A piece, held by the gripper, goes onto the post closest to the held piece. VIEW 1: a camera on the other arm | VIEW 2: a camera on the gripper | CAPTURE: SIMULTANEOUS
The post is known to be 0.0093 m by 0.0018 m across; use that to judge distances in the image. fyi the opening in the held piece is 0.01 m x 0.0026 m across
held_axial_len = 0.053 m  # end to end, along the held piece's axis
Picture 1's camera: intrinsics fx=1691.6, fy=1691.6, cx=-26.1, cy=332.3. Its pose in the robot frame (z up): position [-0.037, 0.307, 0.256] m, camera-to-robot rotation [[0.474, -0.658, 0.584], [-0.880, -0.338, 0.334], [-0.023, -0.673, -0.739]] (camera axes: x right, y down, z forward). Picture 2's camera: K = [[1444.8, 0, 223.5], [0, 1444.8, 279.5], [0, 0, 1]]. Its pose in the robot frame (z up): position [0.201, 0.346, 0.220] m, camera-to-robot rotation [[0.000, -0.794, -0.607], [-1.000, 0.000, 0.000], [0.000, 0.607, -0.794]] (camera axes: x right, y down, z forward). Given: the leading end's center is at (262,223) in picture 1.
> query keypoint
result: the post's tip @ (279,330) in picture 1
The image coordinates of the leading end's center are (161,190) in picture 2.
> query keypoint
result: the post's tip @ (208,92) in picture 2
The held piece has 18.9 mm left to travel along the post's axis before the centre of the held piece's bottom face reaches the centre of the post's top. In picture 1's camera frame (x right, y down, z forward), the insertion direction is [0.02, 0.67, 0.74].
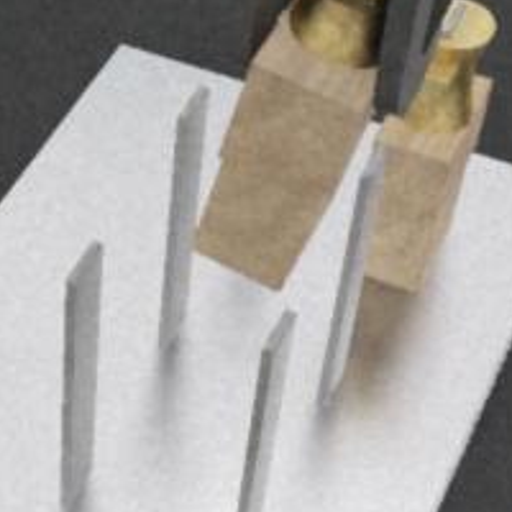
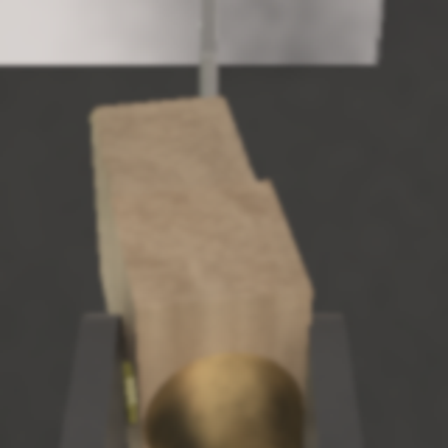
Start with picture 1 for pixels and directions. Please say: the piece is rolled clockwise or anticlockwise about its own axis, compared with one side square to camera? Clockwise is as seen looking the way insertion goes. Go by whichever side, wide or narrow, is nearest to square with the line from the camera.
Clockwise
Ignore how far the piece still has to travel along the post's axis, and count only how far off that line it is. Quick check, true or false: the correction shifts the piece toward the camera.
True
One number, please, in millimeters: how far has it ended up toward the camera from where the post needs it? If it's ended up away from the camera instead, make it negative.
-1 mm
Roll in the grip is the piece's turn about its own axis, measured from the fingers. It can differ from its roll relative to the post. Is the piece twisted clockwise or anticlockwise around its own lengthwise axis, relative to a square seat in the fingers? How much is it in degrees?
0°
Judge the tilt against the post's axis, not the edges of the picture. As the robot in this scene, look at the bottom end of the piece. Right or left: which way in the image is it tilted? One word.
left
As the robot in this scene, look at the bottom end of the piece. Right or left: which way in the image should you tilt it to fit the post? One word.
right
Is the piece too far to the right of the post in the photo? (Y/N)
N
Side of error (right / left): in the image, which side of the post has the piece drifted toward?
Left
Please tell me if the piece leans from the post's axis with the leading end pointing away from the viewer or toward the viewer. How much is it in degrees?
Away, 2°
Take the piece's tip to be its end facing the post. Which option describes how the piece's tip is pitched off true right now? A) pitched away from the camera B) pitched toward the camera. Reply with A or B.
A
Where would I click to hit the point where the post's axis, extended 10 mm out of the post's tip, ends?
(288,280)
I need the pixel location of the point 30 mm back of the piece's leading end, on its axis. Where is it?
(333,55)
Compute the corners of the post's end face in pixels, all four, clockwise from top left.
(286,307), (296,310), (272,353), (262,349)
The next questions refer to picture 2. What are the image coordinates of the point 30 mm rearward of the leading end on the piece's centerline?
(214,385)
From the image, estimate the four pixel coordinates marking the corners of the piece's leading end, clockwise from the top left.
(90,106), (225,94), (225,266), (101,280)
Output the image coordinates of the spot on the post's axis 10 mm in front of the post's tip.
(207,140)
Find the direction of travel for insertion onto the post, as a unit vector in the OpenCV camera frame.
[0.00, -0.61, 0.79]
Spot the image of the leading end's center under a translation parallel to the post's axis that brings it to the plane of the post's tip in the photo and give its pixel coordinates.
(167,94)
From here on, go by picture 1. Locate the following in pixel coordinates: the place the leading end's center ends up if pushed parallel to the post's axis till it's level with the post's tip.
(248,320)
